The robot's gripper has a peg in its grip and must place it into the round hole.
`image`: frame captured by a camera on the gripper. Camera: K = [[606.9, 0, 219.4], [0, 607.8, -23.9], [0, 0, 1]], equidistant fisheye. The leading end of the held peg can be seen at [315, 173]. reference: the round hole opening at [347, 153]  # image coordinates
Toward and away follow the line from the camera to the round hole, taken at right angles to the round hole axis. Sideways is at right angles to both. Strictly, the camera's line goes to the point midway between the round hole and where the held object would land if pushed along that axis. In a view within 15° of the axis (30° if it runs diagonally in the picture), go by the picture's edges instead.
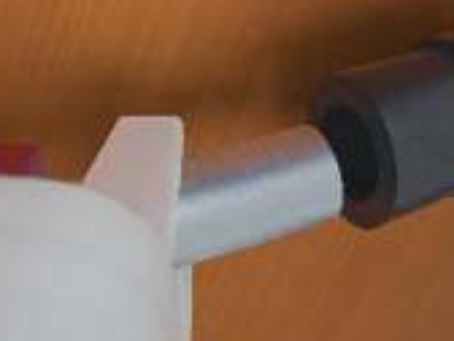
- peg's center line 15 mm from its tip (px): [236, 196]
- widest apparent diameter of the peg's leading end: 99 px
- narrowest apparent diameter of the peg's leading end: 43 px
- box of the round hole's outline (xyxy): [320, 103, 378, 202]
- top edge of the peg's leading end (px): [301, 126]
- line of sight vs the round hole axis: 60°
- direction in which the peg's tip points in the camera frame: [0.93, -0.14, 0.35]
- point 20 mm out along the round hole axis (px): [248, 183]
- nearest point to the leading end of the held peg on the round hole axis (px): [311, 164]
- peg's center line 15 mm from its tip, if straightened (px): [237, 196]
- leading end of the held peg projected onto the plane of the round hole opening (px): [351, 161]

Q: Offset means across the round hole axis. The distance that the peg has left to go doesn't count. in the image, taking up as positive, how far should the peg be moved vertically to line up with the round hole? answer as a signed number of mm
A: +2 mm

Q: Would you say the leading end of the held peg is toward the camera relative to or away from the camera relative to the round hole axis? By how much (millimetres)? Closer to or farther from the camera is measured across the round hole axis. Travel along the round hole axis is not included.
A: toward, 1 mm
